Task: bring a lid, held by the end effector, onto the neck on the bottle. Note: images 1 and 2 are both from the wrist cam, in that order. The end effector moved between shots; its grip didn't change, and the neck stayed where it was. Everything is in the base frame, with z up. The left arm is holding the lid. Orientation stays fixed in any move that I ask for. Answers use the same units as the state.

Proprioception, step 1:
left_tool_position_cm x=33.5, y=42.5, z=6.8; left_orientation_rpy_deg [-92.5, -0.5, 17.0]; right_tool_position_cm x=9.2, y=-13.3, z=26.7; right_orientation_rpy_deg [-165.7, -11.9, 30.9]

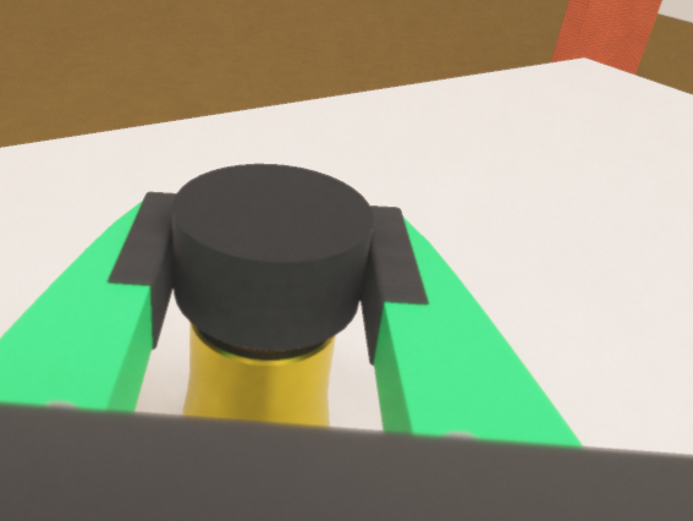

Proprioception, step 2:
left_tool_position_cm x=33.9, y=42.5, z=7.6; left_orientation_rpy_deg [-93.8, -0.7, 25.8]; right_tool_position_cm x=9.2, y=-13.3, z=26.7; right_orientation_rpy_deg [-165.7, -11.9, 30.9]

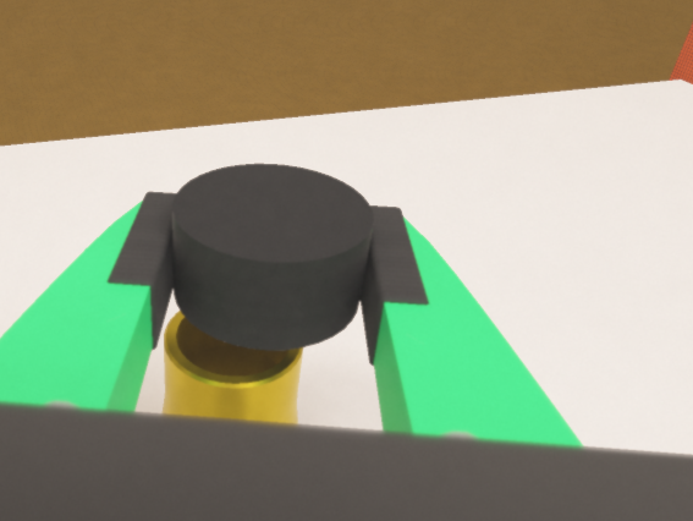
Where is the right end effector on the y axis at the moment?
-13.3 cm
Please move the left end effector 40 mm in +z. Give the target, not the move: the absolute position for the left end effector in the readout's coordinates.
x=33.9, y=42.5, z=11.6
